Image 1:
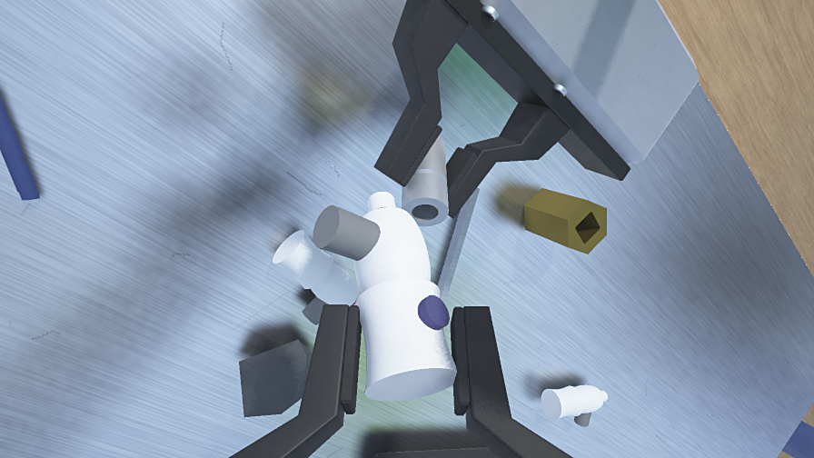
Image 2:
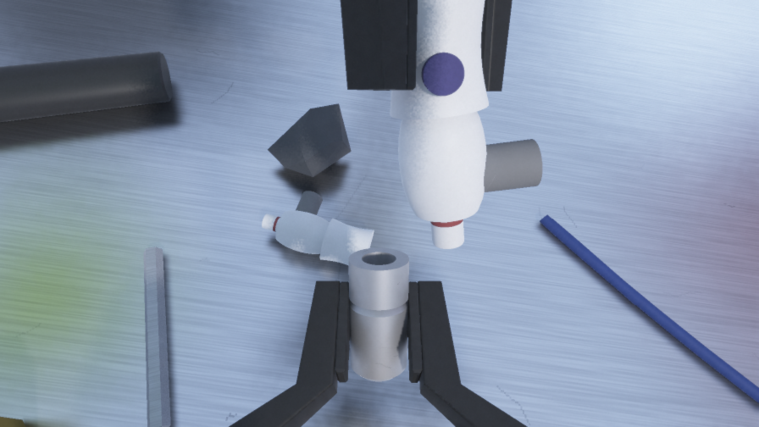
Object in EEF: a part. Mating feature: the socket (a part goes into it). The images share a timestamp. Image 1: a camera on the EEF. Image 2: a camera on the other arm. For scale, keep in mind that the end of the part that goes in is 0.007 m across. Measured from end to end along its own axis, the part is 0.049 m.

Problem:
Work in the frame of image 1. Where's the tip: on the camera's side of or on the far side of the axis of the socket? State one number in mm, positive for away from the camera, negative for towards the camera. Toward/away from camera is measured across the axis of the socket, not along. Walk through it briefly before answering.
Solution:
Image 1: tip at (380, 199), socket at (424, 212)
Image 2: tip at (448, 241), socket at (378, 258)
Let g be the gap along the axis, d the offset away from image 1's camera, and s the offset to the right in image 1
s ≈ -12.2 mm
In image 1 it looks -3.6 mm out along the axis: 0.79 g + 0.61 d + 0.04 s = -3.6
In image 2 it looks 15.5 mm across the axis (right is positive): -0.69 d - 0.73 s = 15.5
Solving: g = 3.4 mm, d = -9.6 mm
=> -9.6

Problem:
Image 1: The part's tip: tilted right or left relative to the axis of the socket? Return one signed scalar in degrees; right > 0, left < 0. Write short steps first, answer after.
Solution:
Tip at (380, 199)
30 mm back along its center line: (398, 302)
If it were straight, that would be at (374, 303)
The difference has a component of 23.6 px right
At about 4.45 px/mm, that's 23.6 / 4.45 = 5.3 mm
Its rear end leans asin(5.3 / 30) = 10° that way, so its tip points left
=> -10

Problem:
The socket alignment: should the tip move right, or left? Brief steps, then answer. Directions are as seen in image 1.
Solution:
Tip at (380, 199), socket at (424, 212)
Gap along the axis ≈ 3.4 mm
Pushed straight in, it lands at (381, 190)
Its miss has a component of 44.0 px left
Scale that way ≈ 3.61 px/mm
Offset = 44.0 / 3.61 = 12.2 mm
=> right
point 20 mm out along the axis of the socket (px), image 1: (426, 273)
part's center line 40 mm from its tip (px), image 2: (434, 52)
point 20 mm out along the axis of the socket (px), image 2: (379, 169)
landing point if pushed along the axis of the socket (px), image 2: (447, 256)
